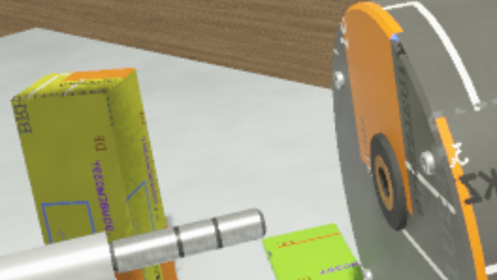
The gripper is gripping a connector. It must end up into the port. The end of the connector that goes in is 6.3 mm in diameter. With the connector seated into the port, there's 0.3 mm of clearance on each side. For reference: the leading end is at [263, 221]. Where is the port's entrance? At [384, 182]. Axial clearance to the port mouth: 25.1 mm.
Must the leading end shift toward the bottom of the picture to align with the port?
No

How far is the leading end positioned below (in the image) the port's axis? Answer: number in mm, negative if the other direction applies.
2.1

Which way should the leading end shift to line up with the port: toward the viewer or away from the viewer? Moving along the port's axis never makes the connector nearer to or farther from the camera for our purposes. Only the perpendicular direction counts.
Toward

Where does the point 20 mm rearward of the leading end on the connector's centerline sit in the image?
[163, 245]

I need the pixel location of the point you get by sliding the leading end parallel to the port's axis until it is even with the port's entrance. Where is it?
[383, 193]

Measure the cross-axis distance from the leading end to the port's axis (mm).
3.7
